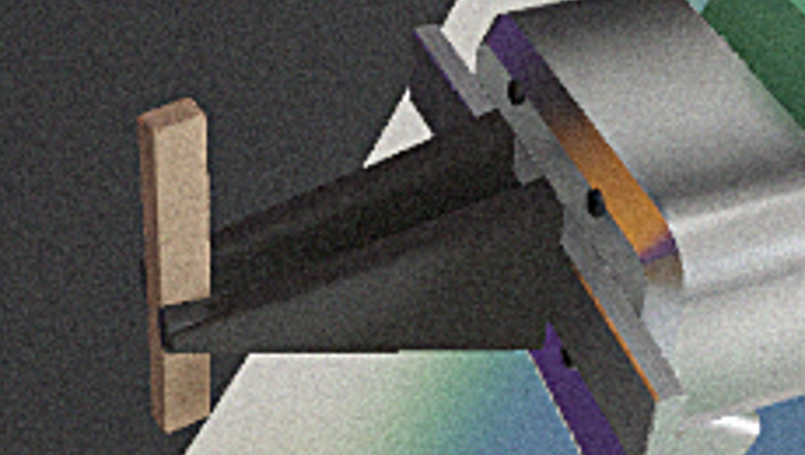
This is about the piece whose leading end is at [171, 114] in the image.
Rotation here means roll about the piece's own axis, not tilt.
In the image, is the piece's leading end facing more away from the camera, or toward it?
Toward
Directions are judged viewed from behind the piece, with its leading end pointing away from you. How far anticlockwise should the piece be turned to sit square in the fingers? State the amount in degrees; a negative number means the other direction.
+12
